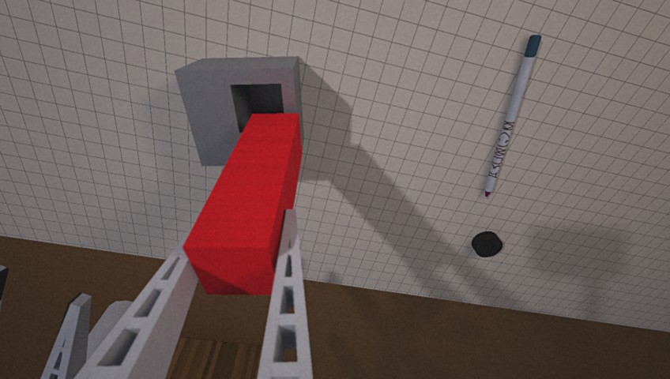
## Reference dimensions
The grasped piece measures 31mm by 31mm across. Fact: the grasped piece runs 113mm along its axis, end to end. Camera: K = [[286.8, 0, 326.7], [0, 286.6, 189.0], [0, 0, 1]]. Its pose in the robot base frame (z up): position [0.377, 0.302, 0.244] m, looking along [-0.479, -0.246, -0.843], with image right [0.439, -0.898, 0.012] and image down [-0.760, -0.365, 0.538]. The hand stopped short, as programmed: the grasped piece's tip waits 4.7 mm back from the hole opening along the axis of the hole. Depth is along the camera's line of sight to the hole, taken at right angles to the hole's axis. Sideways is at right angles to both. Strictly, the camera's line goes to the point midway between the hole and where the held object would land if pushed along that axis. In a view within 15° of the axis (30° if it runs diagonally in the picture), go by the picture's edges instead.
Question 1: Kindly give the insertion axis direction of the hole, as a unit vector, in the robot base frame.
[0.00, 0.00, -1.00]

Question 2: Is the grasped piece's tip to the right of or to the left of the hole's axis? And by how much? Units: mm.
18.5 mm right

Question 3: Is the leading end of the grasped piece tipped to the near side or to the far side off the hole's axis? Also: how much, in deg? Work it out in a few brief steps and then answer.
Leading end at [278, 134]
50 mm back along its center line: [264, 177]
If it were straight, that would be at [266, 168]
The difference has a component of 8.9 px to the far side
At about 1.55 px/mm, that's 8.9 / 1.55 = 5.7 mm
Its rear end leans asin(5.7 / 50) = 7° that way, so its leading end points to the near side
=> 7 degrees to the near side

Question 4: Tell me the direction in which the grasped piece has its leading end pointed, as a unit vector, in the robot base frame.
[0.12, 0.02, -0.99]

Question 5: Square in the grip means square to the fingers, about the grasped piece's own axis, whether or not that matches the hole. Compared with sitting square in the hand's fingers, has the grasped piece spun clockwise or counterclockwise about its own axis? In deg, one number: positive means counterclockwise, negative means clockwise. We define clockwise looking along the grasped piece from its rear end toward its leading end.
0

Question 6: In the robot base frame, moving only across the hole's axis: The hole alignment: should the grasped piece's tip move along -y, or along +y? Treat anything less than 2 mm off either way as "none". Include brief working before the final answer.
Move right ≈ -18.5 mm, along [-0.06, -1.00, 0.00]
Move to the far side ≈ -8.1 mm, along [-1.00, 0.06, 0.00]
y: -18.5 × -1.0 + -8.1 × 0.06 = 18.0 mm
=> +y

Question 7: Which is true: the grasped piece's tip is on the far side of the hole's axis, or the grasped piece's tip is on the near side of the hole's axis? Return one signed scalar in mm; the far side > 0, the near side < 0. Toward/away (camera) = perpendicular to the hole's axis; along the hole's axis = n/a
8.1

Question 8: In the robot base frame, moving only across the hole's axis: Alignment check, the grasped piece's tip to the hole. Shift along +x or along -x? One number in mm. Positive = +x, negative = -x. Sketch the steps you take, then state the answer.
Move right ≈ -18.5 mm, along [-0.06, -1.00, 0.00]
Move to the far side ≈ -8.1 mm, along [-1.00, 0.06, 0.00]
x: -18.5 × -0.06 + -8.1 × -1.0 = 9.2 mm
=> 9.2
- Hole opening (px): [259, 109]
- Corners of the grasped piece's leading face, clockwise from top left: [252, 113], [298, 113], [302, 153], [260, 153]
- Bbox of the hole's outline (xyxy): [230, 83, 285, 133]
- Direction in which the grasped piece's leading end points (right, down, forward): [0.02, -0.63, 0.78]
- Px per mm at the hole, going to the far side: 1.4
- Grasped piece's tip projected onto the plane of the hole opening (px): [279, 132]
